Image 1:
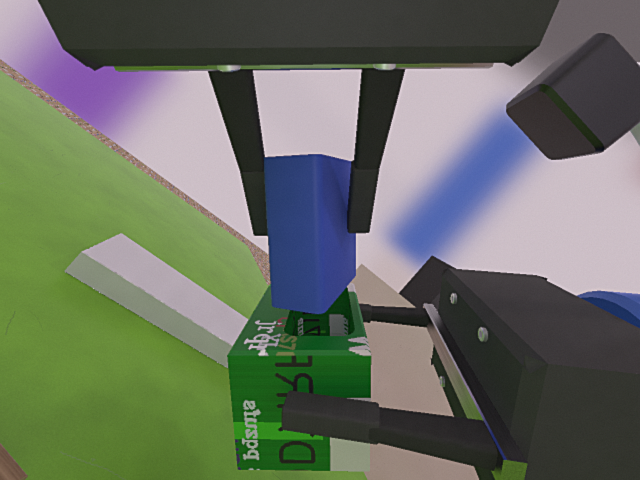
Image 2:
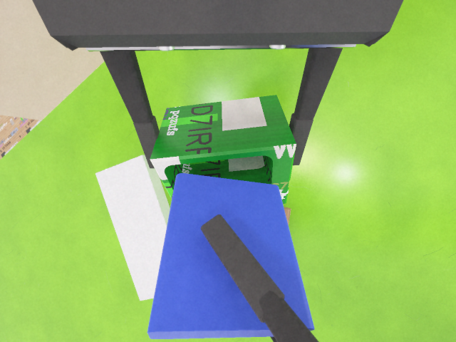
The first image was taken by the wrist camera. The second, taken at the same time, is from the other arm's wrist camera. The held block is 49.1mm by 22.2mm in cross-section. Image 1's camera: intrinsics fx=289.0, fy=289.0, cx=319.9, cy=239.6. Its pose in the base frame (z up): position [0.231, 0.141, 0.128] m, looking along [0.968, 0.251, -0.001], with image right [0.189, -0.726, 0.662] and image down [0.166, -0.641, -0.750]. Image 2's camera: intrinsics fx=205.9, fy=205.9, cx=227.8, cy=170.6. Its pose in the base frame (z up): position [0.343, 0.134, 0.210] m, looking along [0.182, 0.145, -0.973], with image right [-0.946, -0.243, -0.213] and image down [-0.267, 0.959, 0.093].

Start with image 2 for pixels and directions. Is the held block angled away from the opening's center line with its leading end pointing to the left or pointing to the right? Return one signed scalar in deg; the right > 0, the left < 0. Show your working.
Leading end at (225, 193)
50 mm back along its center line: (229, 314)
If it were straight, that would be at (229, 314)
The difference has a component of 0.0 px to the right
At about 3.01 px/mm, that's 0.0 / 3.01 = 0.0 mm
Its rear end leans asin(0.0 / 50) = 0° that way
So: 0

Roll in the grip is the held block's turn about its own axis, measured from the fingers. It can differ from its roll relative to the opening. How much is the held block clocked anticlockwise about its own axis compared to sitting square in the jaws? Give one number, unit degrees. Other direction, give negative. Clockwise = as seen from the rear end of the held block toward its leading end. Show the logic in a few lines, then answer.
Across its leading end, its midline runs from (175, 187) to (271, 198)
Square in the fingers, that would run from (178, 199) to (275, 186)
So it's rolled about 23° clockwise
So: -23

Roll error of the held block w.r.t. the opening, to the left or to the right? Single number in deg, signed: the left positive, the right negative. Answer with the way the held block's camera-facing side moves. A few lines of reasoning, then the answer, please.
Across its leading end, its midline runs from (175, 187) to (271, 198)
Matched to the opening, that would run from (177, 197) to (275, 188)
So it's rolled about 20° to the right
So: -20

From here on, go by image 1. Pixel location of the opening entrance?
(320, 305)

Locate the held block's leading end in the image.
(319, 288)

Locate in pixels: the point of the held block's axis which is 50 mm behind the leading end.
(316, 173)

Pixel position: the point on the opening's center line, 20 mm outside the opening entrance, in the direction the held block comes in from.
(320, 263)

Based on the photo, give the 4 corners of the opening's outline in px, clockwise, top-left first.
(297, 285), (347, 285), (356, 336), (281, 336)

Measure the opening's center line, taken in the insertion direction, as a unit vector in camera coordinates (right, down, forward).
[0.02, 0.98, 0.19]

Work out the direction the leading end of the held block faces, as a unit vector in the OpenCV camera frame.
[0.02, 0.98, 0.19]

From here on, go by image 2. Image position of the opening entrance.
(220, 178)

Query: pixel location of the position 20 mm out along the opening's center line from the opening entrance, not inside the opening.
(220, 211)

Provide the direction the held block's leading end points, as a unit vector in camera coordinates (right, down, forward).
[-0.03, -0.73, 0.68]

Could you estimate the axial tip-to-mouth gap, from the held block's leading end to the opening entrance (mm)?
9.3 mm

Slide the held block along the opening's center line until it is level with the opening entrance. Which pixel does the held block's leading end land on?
(225, 179)

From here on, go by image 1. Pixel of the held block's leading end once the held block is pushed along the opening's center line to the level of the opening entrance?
(319, 307)

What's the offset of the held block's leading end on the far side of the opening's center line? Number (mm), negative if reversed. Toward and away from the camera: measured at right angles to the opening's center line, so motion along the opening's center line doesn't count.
-2.5
